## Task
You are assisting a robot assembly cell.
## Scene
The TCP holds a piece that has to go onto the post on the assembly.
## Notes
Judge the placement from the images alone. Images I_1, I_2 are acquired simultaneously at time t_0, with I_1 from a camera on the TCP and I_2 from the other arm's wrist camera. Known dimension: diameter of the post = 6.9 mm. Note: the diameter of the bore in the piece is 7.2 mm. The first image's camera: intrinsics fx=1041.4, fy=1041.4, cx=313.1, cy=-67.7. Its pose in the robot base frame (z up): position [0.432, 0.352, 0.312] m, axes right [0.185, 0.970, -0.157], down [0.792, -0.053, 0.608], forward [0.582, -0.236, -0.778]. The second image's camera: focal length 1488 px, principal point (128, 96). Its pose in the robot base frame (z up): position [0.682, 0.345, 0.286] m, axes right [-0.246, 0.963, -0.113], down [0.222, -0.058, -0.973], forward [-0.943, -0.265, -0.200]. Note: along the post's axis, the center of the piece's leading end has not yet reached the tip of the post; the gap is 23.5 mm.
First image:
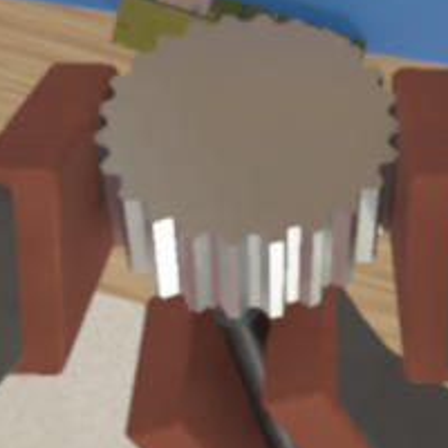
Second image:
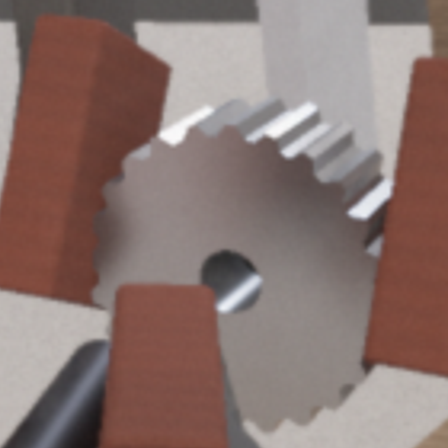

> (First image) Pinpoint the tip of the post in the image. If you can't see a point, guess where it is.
(235, 298)

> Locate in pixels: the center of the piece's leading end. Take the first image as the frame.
(250, 189)

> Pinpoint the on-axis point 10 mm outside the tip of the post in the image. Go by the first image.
(218, 253)

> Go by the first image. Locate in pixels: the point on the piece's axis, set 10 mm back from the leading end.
(249, 135)

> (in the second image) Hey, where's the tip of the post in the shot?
(107, 367)

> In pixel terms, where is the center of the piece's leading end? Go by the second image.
(230, 281)

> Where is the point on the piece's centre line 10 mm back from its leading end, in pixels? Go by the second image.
(263, 252)

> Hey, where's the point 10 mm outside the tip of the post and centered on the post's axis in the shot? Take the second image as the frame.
(133, 330)

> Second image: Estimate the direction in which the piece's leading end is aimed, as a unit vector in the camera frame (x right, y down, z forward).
[-0.45, 0.22, -0.87]

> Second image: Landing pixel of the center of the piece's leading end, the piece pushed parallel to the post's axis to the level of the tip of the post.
(184, 362)

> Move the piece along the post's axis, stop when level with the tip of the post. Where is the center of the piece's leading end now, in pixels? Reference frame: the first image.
(287, 302)

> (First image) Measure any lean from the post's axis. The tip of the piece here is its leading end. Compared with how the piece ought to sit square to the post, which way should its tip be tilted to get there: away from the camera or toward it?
Toward it

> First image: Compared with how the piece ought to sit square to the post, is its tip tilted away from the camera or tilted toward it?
Away from the camera

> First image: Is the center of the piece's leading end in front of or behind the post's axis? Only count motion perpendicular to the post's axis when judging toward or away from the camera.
in front

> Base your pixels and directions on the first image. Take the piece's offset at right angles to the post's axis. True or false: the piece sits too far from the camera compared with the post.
False

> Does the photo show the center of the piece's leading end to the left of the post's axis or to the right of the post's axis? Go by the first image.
right

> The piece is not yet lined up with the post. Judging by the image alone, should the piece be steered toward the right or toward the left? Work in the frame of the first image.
Toward the left

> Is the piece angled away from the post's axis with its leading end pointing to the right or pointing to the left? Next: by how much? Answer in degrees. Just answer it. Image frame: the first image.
left, 11 degrees

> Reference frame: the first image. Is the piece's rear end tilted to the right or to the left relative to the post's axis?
right
